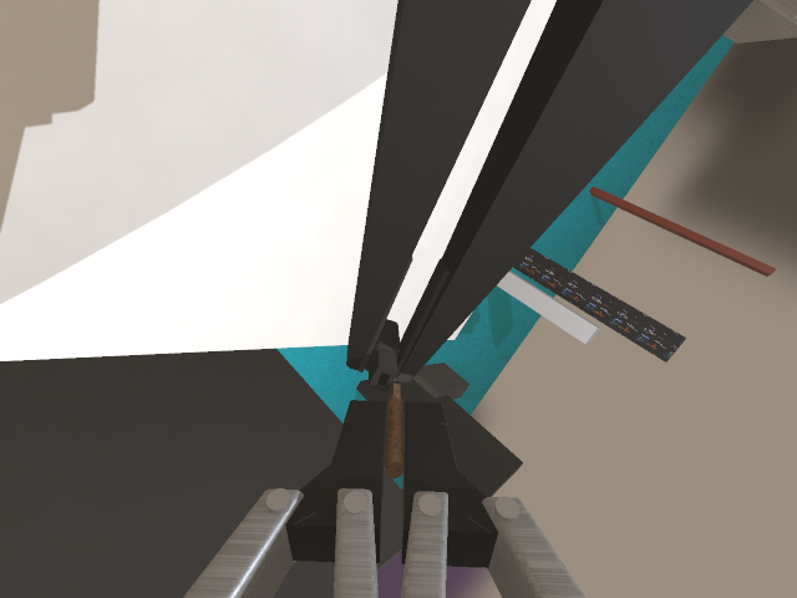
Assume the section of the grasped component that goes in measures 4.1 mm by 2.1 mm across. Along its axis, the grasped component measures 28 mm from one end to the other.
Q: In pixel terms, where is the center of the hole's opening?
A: [382, 379]
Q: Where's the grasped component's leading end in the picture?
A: [395, 388]
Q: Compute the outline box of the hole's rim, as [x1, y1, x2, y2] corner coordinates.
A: [375, 373, 390, 386]
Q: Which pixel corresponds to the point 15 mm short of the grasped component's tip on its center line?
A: [394, 427]
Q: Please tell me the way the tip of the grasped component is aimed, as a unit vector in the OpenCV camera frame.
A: [0.00, -0.48, 0.88]
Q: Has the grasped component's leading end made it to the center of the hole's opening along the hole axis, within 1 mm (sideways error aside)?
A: Yes
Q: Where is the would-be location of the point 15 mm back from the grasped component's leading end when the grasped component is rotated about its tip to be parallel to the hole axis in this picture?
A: [398, 429]
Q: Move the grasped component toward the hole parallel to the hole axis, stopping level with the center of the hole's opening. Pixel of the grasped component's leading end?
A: [395, 387]
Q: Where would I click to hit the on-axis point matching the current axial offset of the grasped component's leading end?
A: [382, 380]
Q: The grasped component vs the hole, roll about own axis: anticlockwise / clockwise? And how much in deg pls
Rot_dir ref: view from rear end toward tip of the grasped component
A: Can't tell exactly from this view: probably between 1° anticlockwise and 29° anticlockwise. I'd look again from closer, or from another side.
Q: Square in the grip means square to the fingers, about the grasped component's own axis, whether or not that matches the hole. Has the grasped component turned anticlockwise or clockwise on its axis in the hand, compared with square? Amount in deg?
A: Hard to tell from this view: probably between 26° clockwise and 2° anticlockwise. I'd look again from closer, or from another side.
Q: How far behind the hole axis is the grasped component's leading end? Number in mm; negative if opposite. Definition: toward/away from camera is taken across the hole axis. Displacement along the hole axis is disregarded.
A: 3.4
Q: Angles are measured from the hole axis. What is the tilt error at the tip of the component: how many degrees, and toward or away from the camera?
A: 3° away from the camera
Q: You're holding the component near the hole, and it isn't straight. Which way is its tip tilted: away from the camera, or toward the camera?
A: away
